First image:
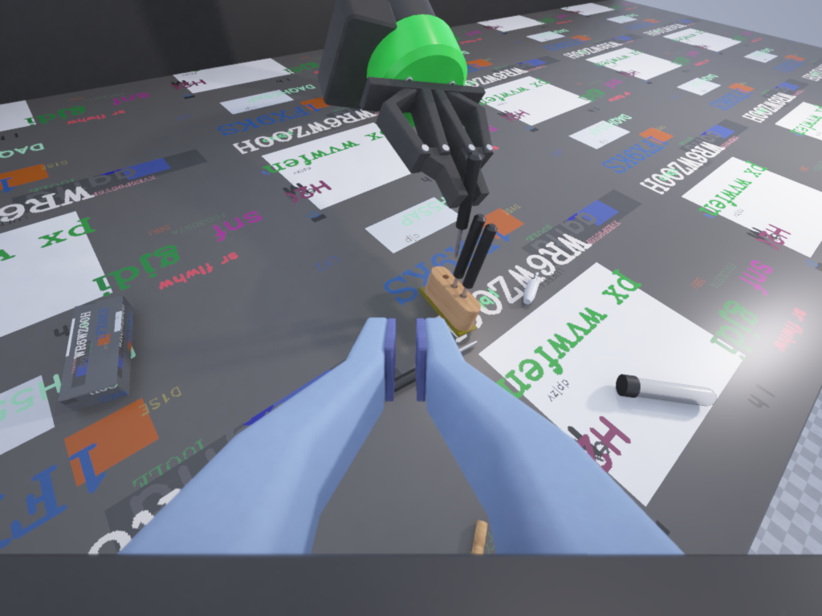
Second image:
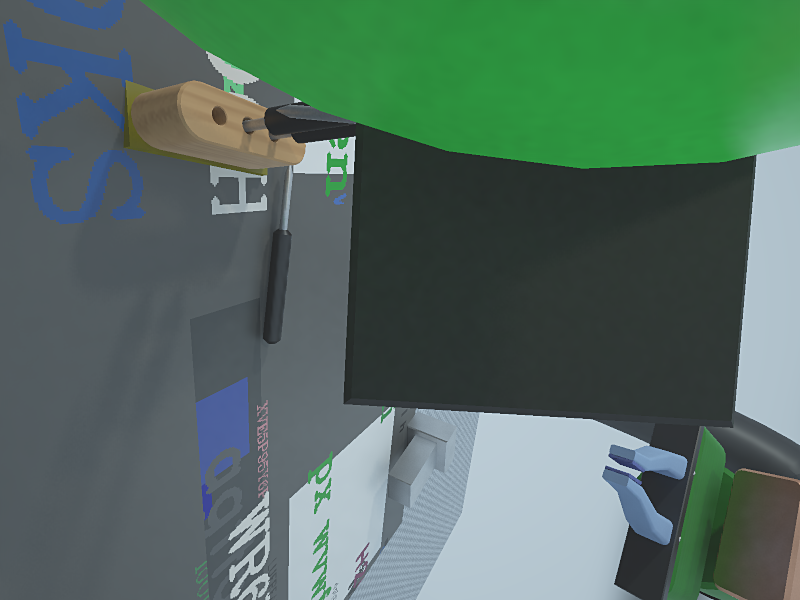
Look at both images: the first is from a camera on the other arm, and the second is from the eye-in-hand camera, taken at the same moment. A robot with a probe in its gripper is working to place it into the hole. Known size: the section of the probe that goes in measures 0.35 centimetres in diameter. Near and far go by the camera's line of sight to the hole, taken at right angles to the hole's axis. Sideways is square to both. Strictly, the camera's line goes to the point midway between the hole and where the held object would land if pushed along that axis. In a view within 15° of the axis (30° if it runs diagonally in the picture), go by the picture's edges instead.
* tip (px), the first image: (455,259)
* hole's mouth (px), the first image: (445,276)
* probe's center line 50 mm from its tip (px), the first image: (465,204)
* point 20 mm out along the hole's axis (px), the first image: (452,257)
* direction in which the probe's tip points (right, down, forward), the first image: [-0.05, 0.62, 0.78]
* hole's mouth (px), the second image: (219,116)
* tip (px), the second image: (276,110)
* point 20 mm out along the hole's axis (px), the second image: (267,107)
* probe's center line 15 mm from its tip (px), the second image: (317,113)
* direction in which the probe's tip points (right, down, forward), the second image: [-0.88, -0.25, 0.41]
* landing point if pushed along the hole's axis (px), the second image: (228,118)
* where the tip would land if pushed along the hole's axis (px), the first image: (448,279)
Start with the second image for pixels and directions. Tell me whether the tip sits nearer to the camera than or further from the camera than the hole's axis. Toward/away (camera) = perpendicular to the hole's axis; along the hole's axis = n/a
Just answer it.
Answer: further
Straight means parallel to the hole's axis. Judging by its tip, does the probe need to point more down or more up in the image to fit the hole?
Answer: down
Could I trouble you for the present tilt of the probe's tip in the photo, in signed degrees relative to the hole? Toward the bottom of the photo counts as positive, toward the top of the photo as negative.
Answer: -10°
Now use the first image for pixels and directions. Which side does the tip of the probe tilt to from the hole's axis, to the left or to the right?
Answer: right
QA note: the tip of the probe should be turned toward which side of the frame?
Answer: Left
